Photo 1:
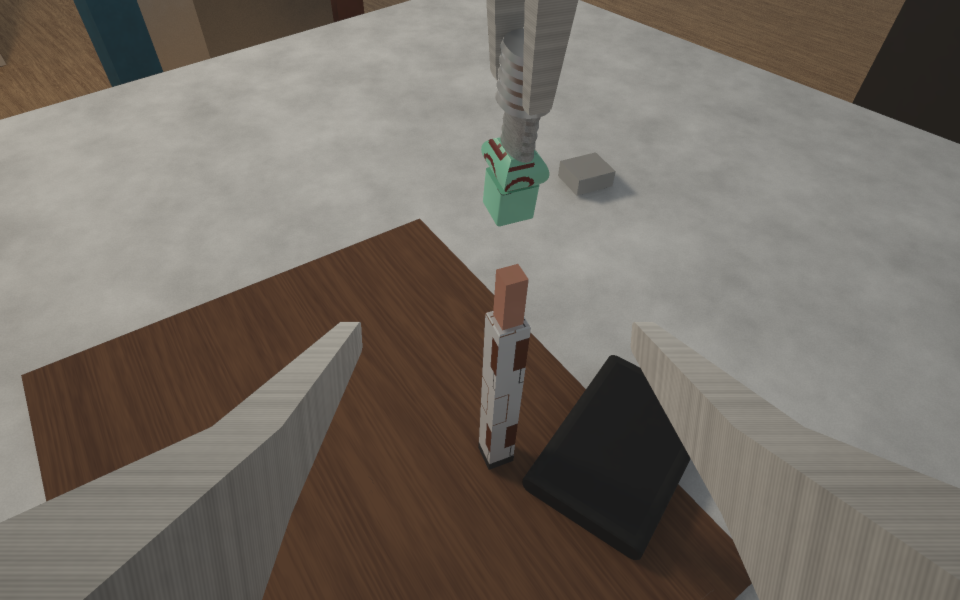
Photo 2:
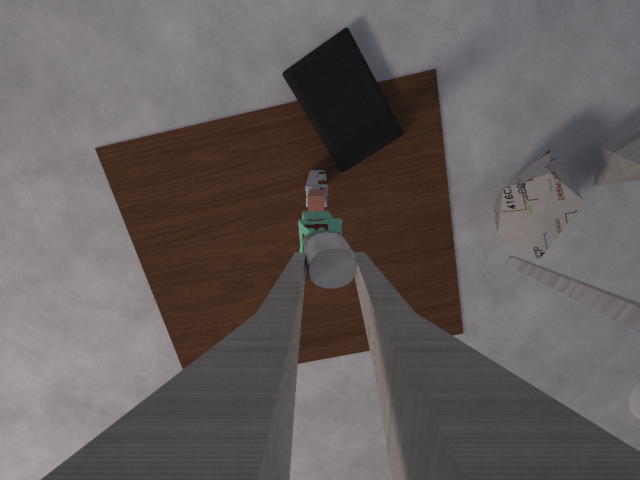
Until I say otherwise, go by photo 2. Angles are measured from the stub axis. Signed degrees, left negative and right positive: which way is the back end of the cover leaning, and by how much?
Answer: +6°

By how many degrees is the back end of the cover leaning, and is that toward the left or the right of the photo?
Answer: 6°, toward the right.

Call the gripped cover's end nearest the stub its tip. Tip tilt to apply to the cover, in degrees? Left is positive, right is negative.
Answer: -6°

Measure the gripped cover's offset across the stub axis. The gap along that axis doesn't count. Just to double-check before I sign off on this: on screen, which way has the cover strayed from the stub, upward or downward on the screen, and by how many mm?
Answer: Downward, 4 mm
